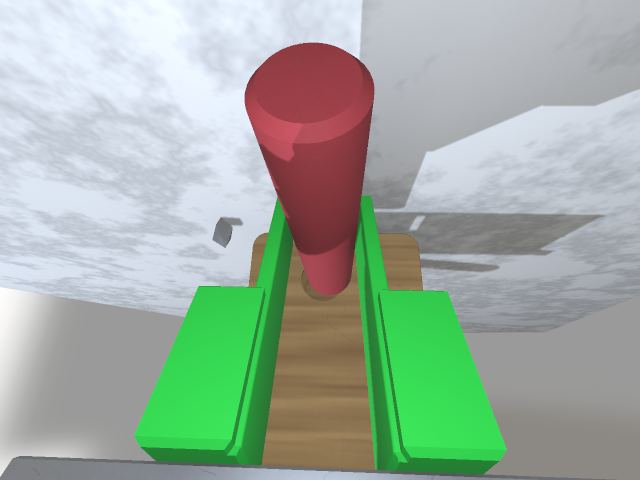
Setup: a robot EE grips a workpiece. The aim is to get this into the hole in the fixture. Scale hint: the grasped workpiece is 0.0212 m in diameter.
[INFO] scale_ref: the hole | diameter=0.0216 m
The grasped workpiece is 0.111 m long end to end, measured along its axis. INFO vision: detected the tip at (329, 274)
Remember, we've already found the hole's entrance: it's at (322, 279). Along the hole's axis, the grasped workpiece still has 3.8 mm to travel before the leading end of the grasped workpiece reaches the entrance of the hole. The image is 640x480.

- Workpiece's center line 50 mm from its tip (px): (324, 234)
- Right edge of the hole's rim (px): (344, 279)
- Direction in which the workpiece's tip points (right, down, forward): [0.07, 0.38, 0.92]
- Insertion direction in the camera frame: [0.04, 0.36, 0.93]
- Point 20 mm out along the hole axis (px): (321, 268)
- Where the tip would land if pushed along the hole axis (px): (329, 276)
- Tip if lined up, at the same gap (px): (322, 277)
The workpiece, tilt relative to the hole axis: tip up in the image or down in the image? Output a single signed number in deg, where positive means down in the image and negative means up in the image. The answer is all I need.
1
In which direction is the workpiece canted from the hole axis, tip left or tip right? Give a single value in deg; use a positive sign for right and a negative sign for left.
2
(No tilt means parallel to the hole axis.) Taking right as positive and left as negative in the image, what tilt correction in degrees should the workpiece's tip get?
-2°
